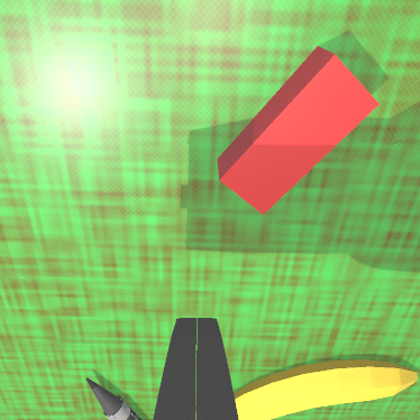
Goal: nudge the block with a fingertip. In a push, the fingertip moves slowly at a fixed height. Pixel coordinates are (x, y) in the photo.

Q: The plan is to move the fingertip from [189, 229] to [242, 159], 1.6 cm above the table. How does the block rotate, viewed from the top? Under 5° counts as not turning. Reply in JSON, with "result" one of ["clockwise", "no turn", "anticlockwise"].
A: {"result": "clockwise"}
